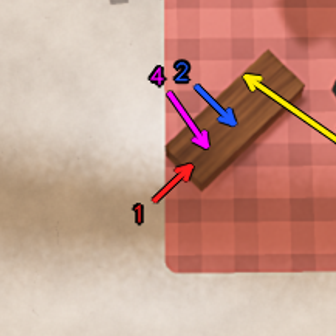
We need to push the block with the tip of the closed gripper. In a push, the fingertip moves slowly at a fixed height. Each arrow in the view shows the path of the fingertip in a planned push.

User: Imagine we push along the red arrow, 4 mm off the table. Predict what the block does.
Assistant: It slides along with almost no turn.
